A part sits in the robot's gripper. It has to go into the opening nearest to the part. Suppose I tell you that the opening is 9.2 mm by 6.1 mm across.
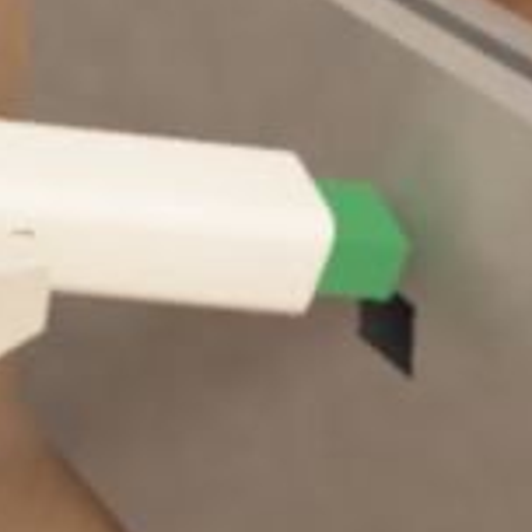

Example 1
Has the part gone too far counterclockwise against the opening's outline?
No
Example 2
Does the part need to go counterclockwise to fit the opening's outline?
Yes
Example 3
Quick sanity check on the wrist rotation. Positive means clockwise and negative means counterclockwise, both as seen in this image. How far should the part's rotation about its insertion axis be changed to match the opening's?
-16°
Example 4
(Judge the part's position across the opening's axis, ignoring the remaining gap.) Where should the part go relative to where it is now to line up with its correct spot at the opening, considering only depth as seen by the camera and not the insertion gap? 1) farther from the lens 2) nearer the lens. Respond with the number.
1
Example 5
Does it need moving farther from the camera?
Yes.
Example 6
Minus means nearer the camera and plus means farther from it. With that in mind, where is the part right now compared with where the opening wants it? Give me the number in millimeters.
-2.6 mm
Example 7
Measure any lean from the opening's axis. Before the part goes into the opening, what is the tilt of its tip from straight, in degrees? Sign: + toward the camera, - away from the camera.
-3°
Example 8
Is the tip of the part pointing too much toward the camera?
No
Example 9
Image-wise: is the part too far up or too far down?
Too far up
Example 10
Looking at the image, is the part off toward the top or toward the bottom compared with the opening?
It's off toward the top of the image.
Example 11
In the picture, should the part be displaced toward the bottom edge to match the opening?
Yes
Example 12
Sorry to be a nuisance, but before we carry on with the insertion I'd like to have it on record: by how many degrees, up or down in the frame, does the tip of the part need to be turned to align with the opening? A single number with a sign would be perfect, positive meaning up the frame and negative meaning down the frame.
+10°
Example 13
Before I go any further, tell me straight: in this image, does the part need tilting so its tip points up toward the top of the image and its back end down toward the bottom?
Yes
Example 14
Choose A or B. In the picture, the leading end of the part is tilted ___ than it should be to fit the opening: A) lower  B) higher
A
